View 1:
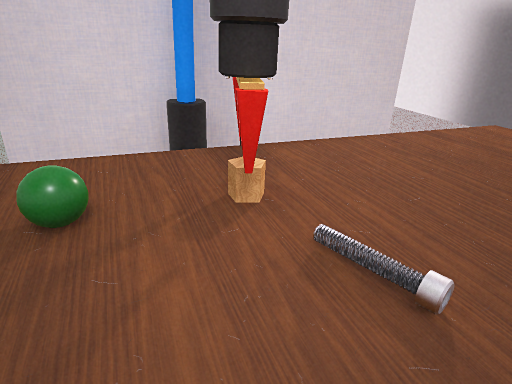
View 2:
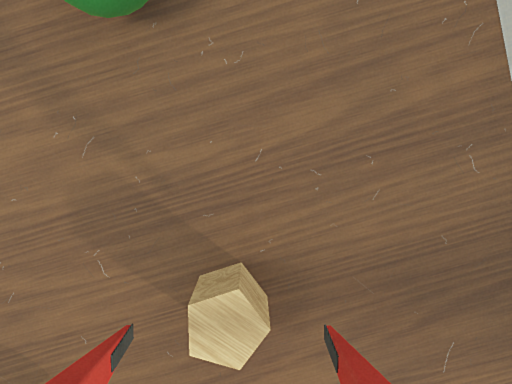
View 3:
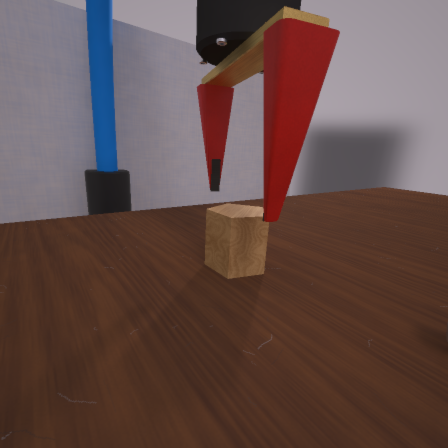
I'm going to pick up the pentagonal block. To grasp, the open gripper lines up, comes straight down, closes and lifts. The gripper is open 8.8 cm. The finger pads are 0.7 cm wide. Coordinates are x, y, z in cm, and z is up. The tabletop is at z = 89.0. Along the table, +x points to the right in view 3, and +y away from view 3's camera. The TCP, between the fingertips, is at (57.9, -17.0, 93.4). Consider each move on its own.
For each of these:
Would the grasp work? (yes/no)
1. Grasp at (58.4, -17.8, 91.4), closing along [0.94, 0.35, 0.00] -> yes
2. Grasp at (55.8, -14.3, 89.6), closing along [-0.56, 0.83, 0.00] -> no
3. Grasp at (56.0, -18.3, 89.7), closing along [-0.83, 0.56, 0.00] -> no
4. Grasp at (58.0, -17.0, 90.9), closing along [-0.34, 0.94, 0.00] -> yes
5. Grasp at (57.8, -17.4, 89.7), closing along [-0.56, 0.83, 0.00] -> yes
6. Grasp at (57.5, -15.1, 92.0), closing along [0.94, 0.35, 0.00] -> no
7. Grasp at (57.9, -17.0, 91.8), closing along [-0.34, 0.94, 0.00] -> yes
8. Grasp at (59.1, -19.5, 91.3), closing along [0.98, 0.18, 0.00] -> no
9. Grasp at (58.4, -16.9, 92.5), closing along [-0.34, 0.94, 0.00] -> yes
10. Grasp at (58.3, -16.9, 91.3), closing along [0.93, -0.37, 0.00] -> yes
